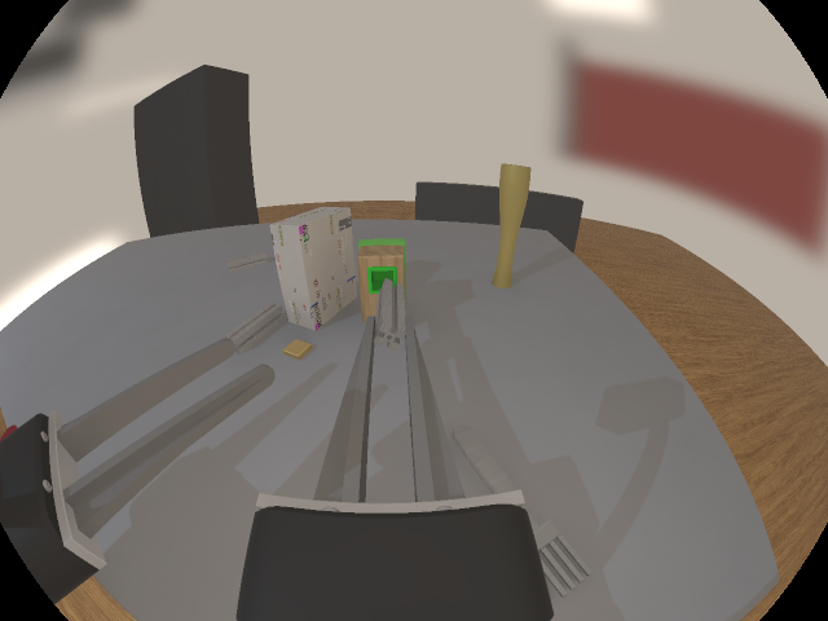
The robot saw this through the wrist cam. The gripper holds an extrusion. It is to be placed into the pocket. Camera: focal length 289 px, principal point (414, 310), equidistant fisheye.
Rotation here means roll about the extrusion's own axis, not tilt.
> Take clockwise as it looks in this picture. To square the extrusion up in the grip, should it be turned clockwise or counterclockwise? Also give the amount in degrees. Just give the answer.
counterclockwise, 26 degrees
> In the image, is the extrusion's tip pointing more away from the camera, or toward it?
away
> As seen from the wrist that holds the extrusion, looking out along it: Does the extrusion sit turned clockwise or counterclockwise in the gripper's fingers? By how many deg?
clockwise, 26 degrees
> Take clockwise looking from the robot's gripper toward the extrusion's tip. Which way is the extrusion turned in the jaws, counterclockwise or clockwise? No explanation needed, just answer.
clockwise
